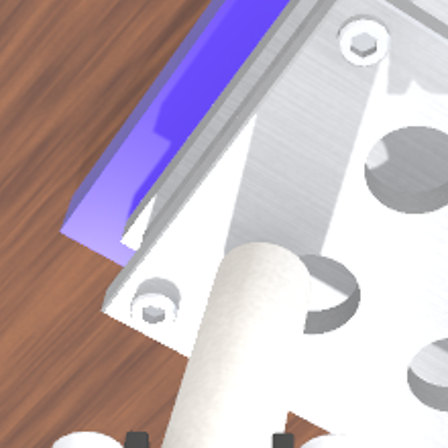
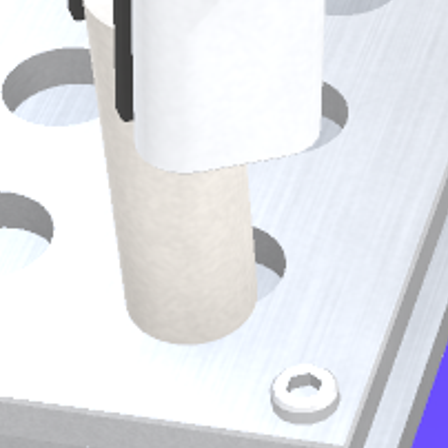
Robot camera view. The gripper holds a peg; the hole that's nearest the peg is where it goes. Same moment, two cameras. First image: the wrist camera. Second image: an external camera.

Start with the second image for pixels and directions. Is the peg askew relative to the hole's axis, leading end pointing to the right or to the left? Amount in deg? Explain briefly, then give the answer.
Leading end at (191, 295)
10 mm back along its center line: (183, 224)
If it were straight, that would be at (181, 217)
The difference has a component of 1.5 px to the right
At about 10.62 px/mm, that's 1.5 / 10.62 = 0.1 mm
Its back end leans asin(0.1 / 10) = 1° that way, so its leading end points to the left
So: Left, 1°
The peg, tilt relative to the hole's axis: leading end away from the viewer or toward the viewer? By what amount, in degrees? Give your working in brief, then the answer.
Leading end at (191, 295)
10 mm back along its center line: (183, 224)
If it were straight, that would be at (181, 217)
The difference has a component of 6.7 px toward the viewer
At about 6.89 px/mm, that's 6.7 / 6.89 = 1.0 mm
Its back end leans asin(1.0 / 10) = 6° that way, so its leading end points away from the viewer
So: Away, 6°
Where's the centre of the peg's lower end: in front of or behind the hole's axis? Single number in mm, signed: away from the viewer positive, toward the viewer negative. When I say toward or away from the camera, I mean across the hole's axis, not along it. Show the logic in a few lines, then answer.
The second image: leading end at (191, 295), hole at (218, 266)
The first image: leading end at (263, 282), hole at (311, 295)
Let g be the gap along the axis, d the offset away from the second image's camera, and s the offset to the right in the second image
s ≈ -3.0 mm
In the second image it looks -2.5 mm out along the axis: 0.75 g + 0.67 d = -2.5
In the first image it looks -6.4 mm across the axis (right is positive): 0.98 d - 0.18 s = -6.4
Solving: g = 3.0 mm, d = -7.1 mm
So: -7.1
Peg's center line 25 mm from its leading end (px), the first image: (228, 420)
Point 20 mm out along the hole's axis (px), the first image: (306, 402)
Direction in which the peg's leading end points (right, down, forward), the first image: [0.11, -0.39, 0.92]
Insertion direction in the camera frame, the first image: [0.01, -0.40, 0.92]
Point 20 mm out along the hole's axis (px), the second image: (199, 110)
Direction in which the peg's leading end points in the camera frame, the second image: [-0.03, 0.64, 0.77]
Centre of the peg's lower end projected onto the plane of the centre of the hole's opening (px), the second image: (194, 317)
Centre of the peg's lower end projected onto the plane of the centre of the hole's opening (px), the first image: (265, 268)
